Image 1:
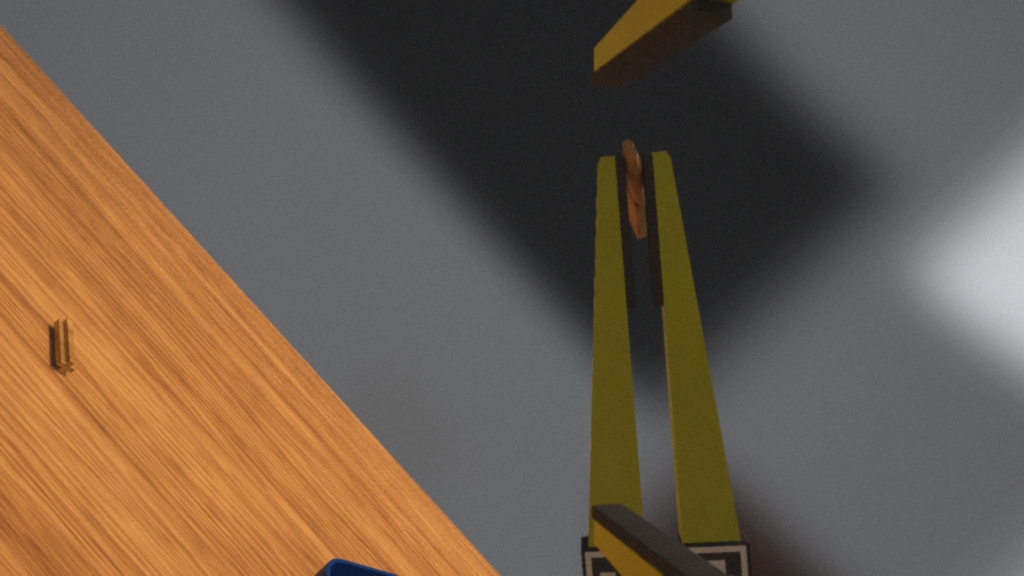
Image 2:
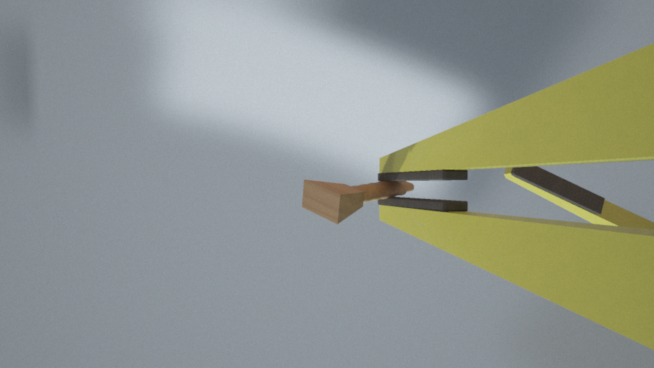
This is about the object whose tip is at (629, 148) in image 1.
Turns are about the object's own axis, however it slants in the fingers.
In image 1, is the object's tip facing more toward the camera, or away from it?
toward
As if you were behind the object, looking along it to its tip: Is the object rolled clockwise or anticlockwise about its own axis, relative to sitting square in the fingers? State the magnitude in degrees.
15° clockwise
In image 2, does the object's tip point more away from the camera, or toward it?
away
